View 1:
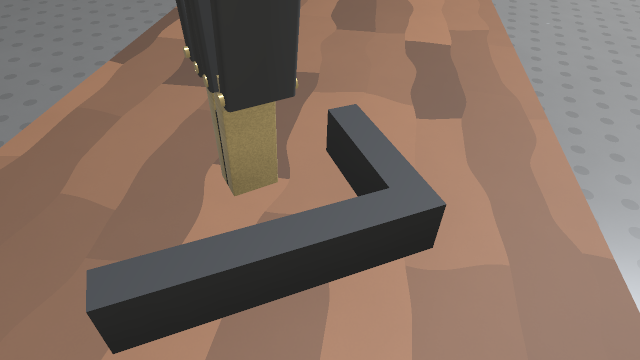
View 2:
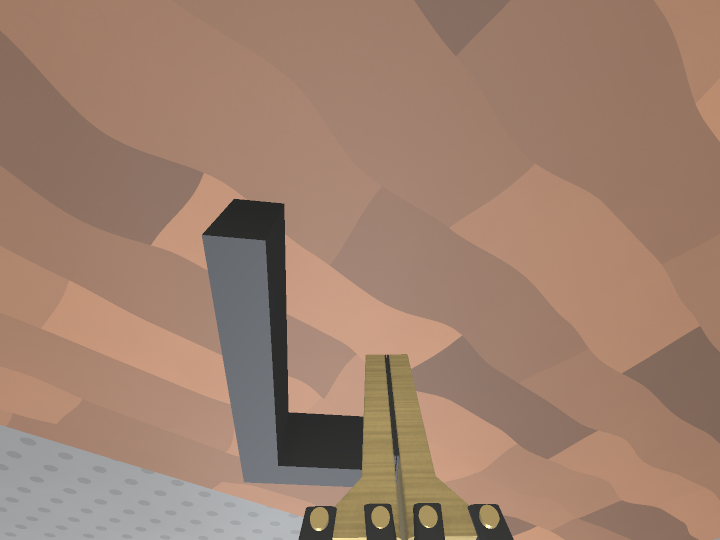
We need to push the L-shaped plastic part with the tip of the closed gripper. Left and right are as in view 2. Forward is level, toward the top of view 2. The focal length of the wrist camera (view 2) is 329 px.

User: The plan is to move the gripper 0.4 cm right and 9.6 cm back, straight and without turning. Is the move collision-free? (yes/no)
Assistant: no

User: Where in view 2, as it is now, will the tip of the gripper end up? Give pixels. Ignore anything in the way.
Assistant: (385, 486)

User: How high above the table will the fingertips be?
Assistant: 1.2 cm

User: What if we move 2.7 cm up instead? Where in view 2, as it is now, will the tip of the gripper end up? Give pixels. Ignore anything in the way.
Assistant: (391, 436)
